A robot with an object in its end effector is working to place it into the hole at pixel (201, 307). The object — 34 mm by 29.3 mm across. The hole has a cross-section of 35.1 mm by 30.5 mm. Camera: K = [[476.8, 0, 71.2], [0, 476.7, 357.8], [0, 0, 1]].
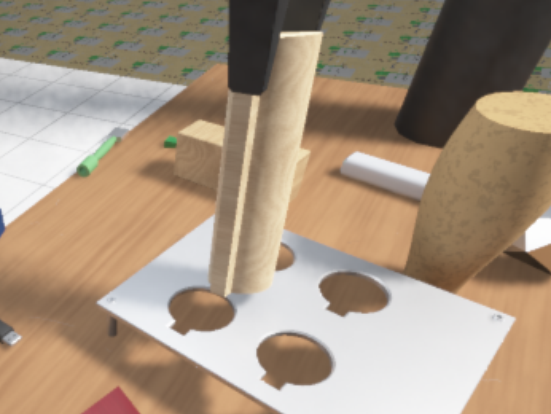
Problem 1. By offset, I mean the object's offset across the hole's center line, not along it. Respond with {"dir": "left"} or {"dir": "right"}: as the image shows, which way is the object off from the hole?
{"dir": "right"}

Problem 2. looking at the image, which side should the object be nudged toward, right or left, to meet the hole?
left

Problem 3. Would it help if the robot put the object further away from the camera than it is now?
No

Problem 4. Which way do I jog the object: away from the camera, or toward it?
toward

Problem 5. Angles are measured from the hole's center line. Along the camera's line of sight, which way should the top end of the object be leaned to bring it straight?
Toward the camera

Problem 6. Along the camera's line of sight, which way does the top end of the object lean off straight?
Away from the camera

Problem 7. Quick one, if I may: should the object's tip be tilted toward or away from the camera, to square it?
Away

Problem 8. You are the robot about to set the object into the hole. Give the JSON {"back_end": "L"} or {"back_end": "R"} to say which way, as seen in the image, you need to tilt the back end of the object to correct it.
{"back_end": "R"}

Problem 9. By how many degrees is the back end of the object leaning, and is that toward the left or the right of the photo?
3.6°, toward the left.
